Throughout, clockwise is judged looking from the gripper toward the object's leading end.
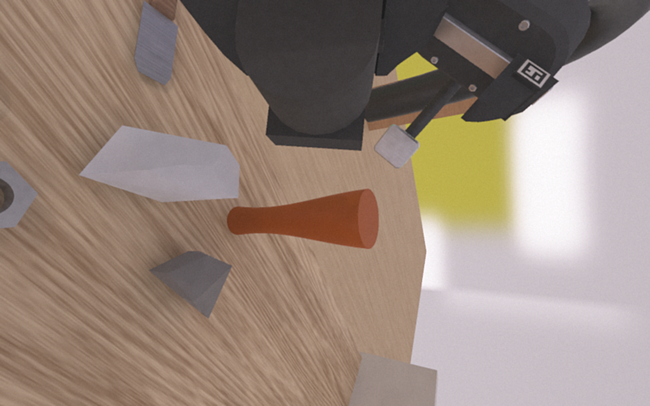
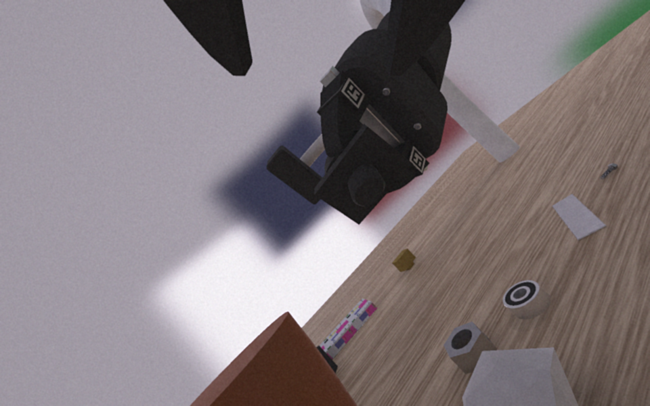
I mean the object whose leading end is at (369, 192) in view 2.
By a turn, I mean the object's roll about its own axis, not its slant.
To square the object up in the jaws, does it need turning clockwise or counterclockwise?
counterclockwise
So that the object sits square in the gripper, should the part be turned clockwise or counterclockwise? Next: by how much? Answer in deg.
counterclockwise, 5°
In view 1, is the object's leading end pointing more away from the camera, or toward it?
away
